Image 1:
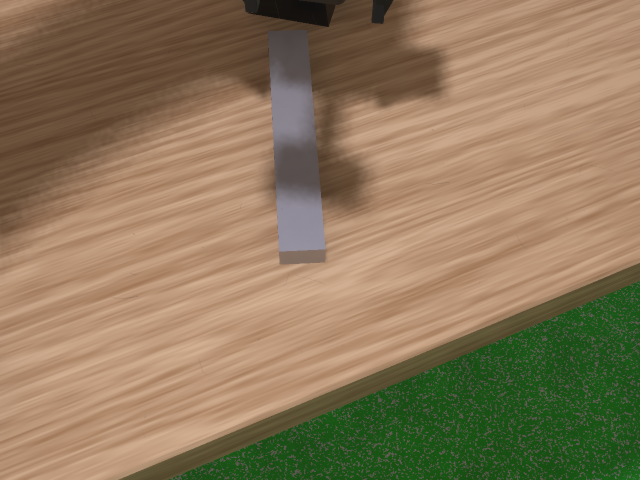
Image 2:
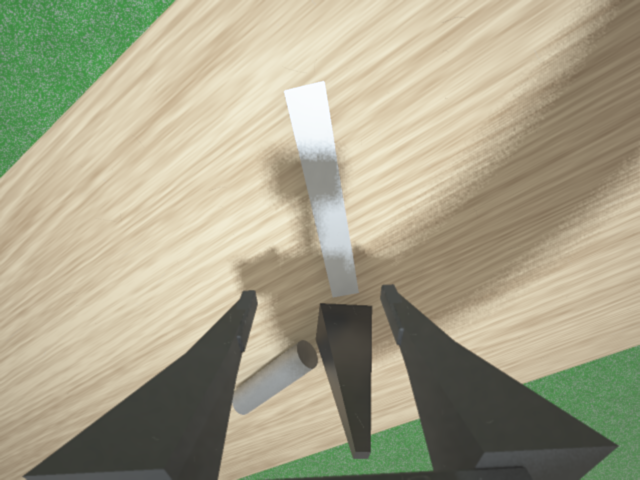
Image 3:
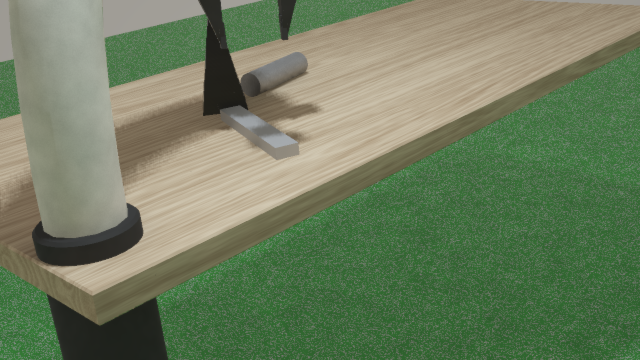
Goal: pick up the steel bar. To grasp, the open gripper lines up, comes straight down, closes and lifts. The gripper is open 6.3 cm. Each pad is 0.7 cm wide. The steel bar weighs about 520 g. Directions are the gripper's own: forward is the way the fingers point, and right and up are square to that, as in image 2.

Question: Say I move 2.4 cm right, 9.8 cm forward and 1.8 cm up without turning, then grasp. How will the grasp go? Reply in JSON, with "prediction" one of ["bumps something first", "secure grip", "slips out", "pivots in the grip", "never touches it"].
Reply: {"prediction": "secure grip"}

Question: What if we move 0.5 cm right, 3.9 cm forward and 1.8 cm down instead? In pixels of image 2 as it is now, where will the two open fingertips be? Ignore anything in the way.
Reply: (279, 278) and (370, 274)

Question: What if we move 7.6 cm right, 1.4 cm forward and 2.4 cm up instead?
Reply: (403, 236) and (523, 231)

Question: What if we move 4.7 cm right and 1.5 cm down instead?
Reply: (349, 314) and (464, 309)
